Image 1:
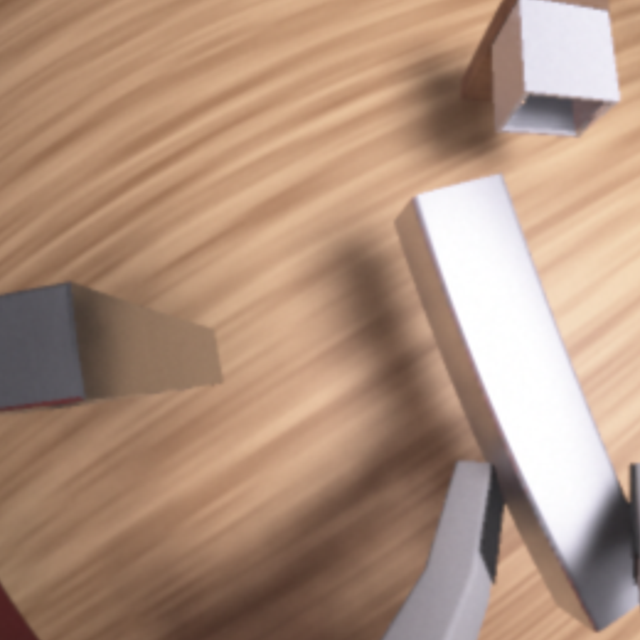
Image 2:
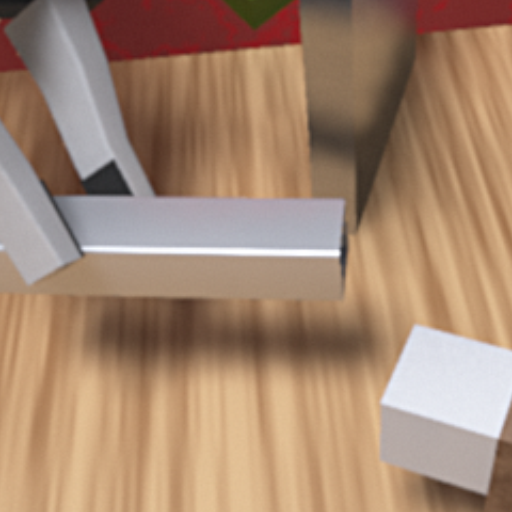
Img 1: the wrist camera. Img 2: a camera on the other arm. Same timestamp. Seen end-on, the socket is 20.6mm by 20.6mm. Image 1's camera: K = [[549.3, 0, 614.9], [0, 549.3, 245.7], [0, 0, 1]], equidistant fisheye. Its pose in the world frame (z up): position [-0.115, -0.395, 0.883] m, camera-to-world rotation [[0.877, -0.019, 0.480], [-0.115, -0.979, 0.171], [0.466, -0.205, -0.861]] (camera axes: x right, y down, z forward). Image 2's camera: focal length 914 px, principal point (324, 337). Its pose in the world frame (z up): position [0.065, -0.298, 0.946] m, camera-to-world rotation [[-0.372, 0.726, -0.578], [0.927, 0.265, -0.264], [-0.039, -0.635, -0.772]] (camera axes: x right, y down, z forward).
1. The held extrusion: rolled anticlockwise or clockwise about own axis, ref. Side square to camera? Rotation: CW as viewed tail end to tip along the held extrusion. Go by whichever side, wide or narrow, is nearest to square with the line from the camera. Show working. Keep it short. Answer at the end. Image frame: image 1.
Across its tip, its midline runs from (401, 211) to (487, 187)
Square to the camera, that would run from (400, 214) to (490, 183)
So it's rolled about 20° clockwise
Answer: Clockwise
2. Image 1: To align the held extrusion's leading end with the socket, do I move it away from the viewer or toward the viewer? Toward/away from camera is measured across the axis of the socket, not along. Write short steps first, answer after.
Image 1: tip at (445, 198), socket at (555, 116)
Image 2: tip at (344, 250), socket at (397, 393)
Let g be the gap along the axis, d the offset away from image 1's camera, and s the offset to the right in image 1
s ≈ -26.4 mm
In image 1 it looks 14.4 mm out along the axis: 0.91 g + 0.4 d + 0.04 s = 14.4
In image 2 it looks -32.1 mm across the axis (down is positive): 0.8 d + 0.6 s = -32.1
Solving: g = 25.9 mm, d = -20.3 mm
Answer: Away
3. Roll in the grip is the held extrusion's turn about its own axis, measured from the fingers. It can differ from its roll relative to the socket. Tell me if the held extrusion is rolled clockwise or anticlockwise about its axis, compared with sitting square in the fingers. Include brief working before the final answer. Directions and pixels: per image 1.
Across its tip, its midline runs from (401, 211) to (487, 187)
Square in the fingers, that would run from (403, 215) to (489, 181)
So it's rolled about 34° clockwise
Answer: Clockwise
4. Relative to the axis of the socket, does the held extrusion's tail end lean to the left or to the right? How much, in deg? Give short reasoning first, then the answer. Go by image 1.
Tip at (445, 198)
50 mm back along its center line: (530, 423)
If it were straight, that would be at (466, 444)
The difference has a component of 63.7 px to the right
At about 4.87 px/mm, that's 63.7 / 4.87 = 13.1 mm
Its tail end leans asin(13.1 / 50) = 15° that way, so its tip points to the left
Answer: Right, 15°
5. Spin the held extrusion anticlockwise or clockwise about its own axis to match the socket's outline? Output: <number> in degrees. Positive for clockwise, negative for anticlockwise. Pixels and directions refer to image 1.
-5
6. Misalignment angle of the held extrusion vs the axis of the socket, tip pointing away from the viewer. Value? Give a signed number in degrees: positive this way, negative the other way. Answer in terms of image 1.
-7
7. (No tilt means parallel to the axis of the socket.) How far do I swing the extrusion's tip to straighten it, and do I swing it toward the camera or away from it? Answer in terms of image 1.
7°, away from the camera
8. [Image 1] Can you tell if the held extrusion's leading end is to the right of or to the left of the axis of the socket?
Left
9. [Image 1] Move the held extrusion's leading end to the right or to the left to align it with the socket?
Right
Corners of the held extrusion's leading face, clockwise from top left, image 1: (411, 197), (504, 172), (472, 200), (392, 223)
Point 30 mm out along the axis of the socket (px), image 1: (565, 229)
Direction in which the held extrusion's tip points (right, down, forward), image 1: [-0.35, -0.94, 0.00]
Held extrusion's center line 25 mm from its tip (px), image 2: (250, 249)
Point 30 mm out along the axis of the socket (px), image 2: (285, 360)
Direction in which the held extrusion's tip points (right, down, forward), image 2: [0.99, 0.03, -0.11]
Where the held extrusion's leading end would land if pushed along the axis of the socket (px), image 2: (438, 274)
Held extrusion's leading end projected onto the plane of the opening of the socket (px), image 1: (443, 87)
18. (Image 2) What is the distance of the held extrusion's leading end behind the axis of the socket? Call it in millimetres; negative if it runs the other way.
11.1
